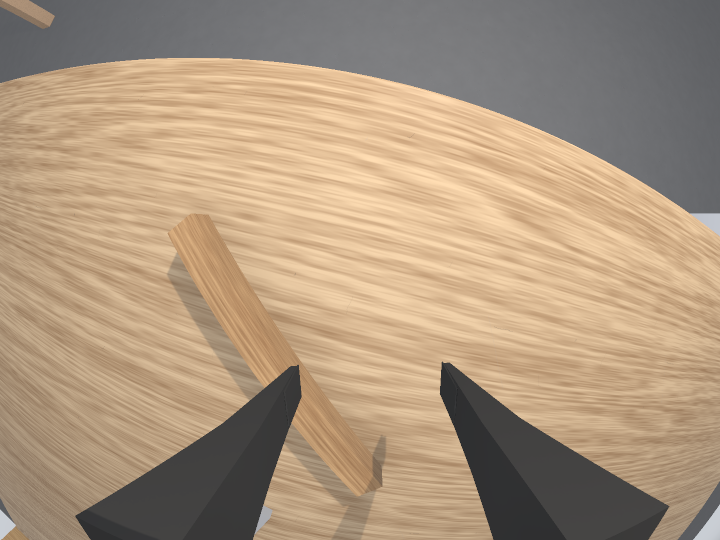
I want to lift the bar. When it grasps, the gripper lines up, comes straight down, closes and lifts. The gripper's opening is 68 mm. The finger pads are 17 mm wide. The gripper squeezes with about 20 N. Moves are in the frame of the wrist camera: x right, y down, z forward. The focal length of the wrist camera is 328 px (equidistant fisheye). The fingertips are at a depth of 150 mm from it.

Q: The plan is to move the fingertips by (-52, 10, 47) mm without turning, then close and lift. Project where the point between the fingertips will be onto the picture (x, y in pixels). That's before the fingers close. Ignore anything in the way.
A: (285, 369)

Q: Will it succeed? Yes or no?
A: Yes

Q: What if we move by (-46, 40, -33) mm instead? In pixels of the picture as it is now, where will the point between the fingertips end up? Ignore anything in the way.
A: (265, 484)

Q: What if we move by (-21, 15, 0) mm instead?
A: (327, 408)

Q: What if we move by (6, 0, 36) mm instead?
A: (378, 360)
